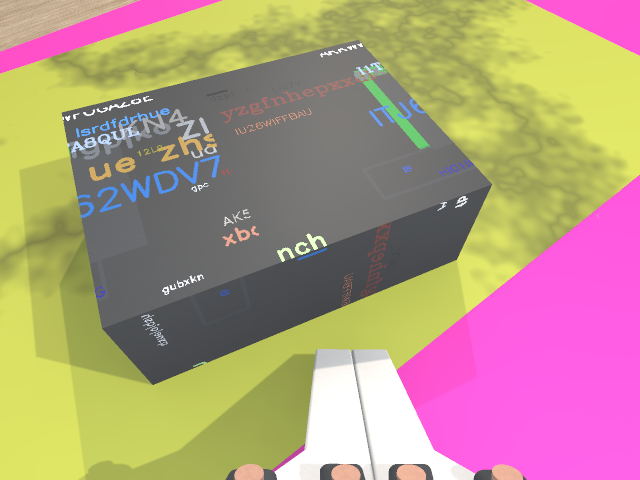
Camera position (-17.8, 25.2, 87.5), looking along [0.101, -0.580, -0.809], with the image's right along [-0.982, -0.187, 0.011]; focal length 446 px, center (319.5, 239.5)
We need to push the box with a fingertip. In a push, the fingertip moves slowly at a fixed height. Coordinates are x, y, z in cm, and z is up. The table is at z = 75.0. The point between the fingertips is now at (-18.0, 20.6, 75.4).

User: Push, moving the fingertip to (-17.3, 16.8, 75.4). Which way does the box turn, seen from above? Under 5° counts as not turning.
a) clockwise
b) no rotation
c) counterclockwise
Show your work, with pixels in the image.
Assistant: The push goes from (351, 365) to (346, 250).
In the image, it goes mostly up.
The center of mass is at (269, 189). Projected to the push's height, it's at (272, 217).
The push's line passes right of the center of mass.
Pushing up, right of the center of mass, turns it counterclockwise.
Answer: c

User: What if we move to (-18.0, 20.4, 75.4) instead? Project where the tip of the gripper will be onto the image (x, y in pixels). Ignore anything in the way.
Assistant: (352, 358)
